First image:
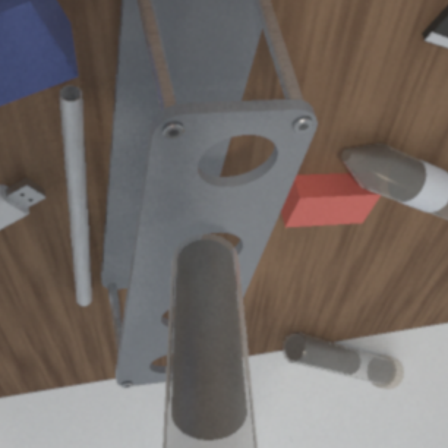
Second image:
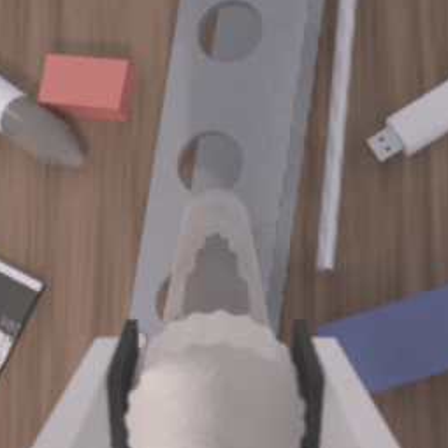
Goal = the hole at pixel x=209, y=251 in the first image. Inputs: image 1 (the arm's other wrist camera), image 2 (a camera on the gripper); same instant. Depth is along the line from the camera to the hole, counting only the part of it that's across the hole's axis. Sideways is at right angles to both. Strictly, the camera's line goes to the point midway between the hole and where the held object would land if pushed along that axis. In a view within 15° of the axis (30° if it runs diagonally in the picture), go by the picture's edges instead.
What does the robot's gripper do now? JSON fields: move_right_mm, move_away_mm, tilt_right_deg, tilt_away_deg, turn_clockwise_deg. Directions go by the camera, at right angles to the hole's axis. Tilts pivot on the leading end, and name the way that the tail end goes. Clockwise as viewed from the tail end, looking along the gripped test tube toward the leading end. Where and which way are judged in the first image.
{"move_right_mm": 2.3, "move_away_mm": 27.9, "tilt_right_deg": 5, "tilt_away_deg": 30, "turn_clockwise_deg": 0}
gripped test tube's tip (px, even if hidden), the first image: (205, 261)
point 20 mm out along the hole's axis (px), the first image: (220, 298)
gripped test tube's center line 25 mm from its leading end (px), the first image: (206, 305)
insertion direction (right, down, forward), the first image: [-0.18, -0.87, 0.45]
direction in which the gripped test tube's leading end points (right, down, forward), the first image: [0.00, -0.55, 0.84]
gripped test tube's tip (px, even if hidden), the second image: (215, 220)
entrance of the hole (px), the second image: (209, 163)
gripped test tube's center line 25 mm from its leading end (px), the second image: (215, 240)
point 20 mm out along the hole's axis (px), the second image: (198, 142)
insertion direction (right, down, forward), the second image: [0.18, 0.11, 0.98]
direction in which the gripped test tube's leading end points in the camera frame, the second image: [0.00, -0.39, 0.92]
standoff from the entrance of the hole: 19 mm
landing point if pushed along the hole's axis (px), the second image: (225, 234)
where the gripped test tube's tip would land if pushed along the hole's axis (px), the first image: (194, 212)
